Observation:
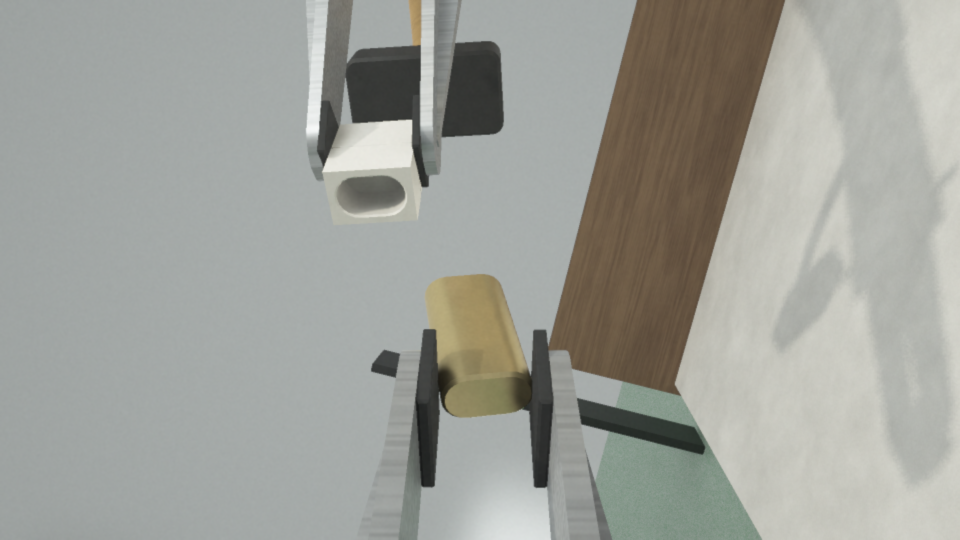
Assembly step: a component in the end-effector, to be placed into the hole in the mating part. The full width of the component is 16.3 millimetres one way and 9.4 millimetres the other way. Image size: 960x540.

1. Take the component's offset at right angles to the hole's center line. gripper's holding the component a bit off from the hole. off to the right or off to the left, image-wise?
to the right
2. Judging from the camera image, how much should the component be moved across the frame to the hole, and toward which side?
24.6 mm toward the left
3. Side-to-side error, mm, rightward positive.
24.6 mm
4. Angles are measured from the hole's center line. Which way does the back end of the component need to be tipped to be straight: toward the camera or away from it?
The back end needs to be tipped away from the camera.
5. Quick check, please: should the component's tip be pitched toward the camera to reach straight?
Yes
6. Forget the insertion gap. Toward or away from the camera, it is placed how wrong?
Too much toward the camera
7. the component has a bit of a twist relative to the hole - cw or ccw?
cw
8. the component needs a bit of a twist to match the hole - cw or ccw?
ccw
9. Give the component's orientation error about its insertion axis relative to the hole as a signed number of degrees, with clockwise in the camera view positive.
4°
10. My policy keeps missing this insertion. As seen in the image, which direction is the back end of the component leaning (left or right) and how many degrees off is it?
Right, 8 degrees
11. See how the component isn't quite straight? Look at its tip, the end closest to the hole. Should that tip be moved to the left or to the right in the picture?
Right
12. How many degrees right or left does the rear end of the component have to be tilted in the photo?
8° left.
